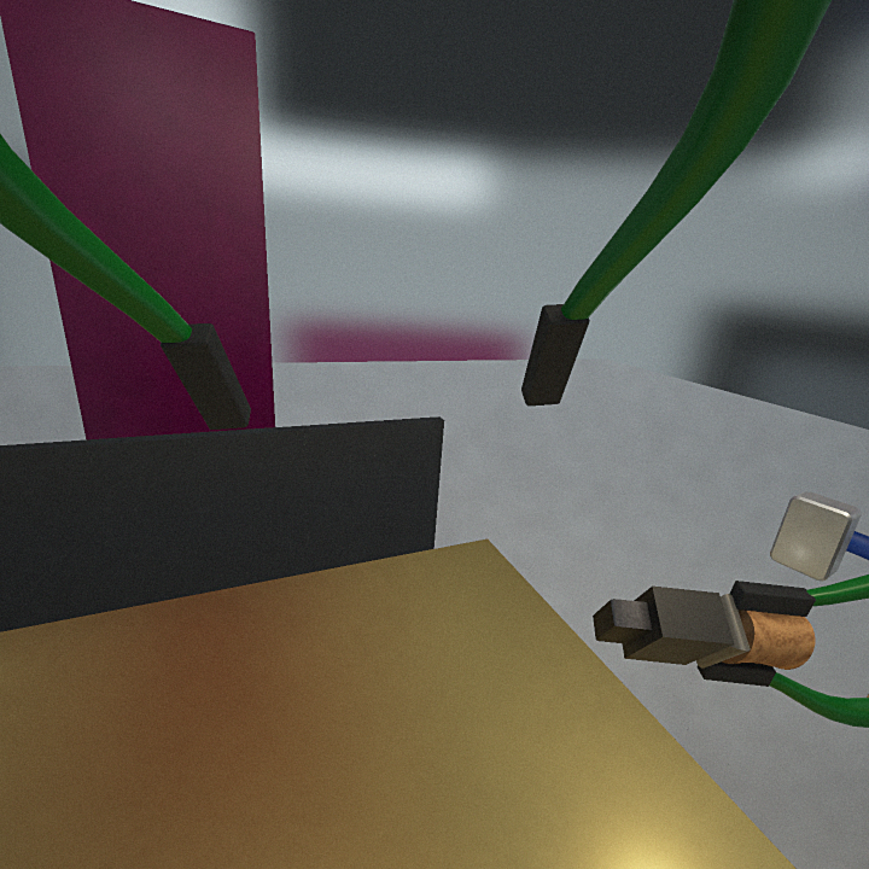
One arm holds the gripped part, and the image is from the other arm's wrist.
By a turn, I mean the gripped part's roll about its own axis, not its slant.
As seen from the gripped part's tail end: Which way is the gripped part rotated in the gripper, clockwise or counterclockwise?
counterclockwise

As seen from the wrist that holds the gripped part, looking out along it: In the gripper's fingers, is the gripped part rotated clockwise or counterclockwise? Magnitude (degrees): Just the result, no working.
counterclockwise, 29°

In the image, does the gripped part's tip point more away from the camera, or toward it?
toward

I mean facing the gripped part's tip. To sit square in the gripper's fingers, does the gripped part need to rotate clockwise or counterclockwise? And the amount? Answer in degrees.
counterclockwise, 29°
